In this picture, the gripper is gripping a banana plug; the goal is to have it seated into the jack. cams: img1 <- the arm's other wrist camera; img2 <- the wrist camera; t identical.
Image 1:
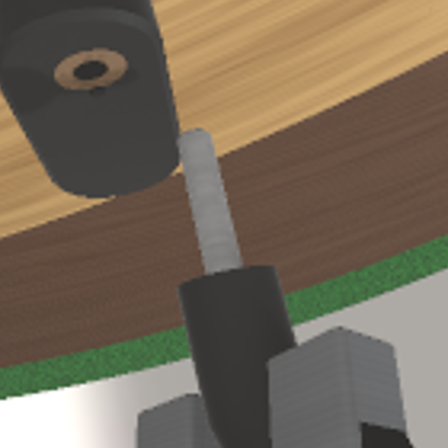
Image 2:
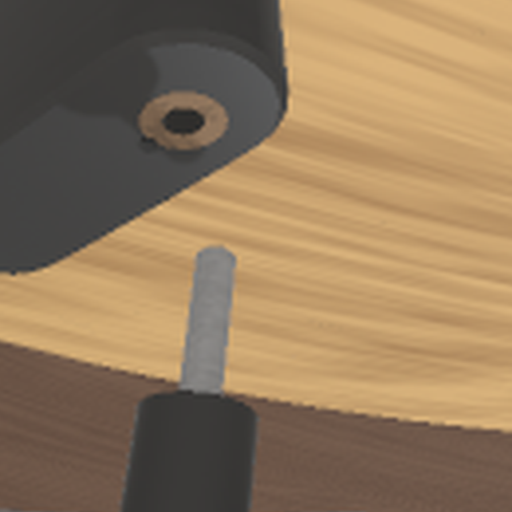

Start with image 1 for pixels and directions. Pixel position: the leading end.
[193, 133]
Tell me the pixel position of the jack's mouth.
[90, 70]
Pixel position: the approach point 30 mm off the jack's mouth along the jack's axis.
[153, 315]
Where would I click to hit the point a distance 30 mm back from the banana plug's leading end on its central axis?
[252, 383]
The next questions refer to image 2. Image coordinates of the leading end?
[216, 253]
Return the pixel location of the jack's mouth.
[183, 121]
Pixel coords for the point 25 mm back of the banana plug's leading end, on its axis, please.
[188, 486]
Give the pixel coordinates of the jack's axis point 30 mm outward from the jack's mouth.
[182, 403]
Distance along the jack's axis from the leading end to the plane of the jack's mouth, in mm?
8.7 mm
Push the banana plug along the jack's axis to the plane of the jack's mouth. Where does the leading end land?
[215, 184]
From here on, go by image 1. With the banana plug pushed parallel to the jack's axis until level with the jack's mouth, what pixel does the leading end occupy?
[174, 72]
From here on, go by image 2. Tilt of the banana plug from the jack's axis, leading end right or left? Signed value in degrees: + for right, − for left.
6
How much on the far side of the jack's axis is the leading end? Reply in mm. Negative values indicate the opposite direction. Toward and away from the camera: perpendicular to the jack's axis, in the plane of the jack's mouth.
10.4
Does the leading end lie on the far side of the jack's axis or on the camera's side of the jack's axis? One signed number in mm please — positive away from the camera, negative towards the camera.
10.4
